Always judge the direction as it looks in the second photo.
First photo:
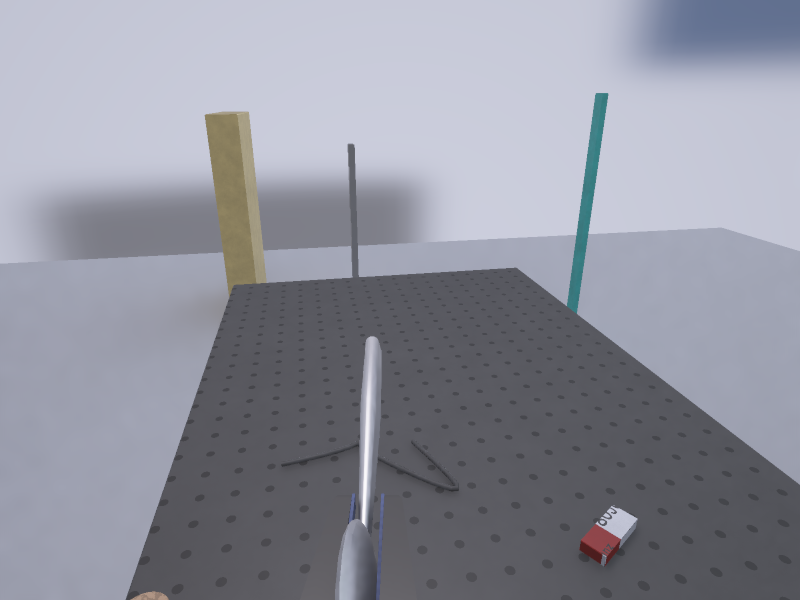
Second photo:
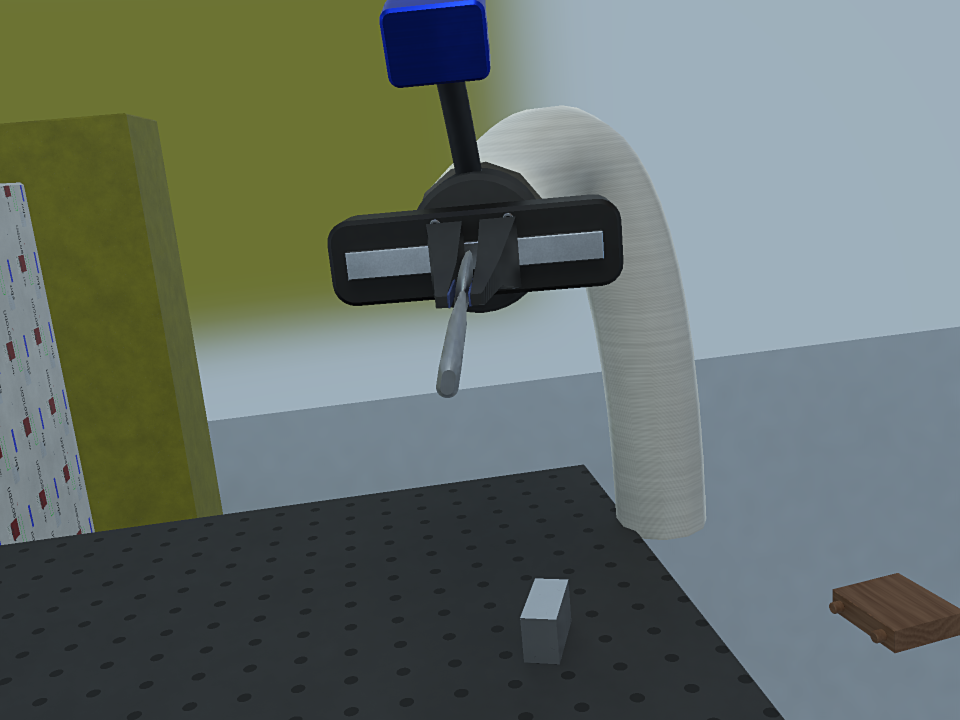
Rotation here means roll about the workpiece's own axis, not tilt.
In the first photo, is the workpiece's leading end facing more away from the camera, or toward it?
away
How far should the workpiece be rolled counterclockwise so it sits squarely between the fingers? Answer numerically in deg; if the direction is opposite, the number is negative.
14
